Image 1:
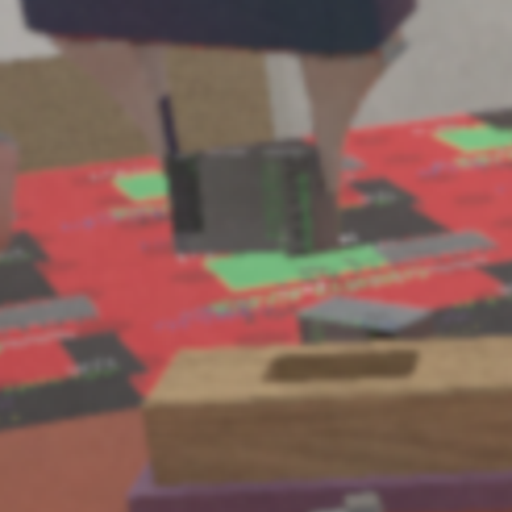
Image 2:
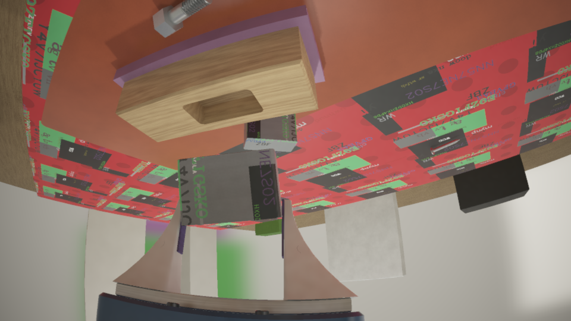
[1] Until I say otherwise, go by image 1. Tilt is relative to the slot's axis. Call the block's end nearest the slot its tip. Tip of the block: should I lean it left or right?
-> Right.

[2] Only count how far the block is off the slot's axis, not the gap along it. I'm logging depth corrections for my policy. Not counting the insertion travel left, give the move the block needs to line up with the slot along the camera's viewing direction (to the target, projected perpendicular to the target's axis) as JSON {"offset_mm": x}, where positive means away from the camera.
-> {"offset_mm": 17}

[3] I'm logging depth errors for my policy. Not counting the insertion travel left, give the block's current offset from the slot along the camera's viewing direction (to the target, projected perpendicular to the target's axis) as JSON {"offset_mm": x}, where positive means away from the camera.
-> {"offset_mm": -17}

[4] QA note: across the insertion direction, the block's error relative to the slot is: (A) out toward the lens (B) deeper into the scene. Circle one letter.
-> A

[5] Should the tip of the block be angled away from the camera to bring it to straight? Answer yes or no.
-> yes

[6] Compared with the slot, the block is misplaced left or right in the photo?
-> Left

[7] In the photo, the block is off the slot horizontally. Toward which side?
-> The left side
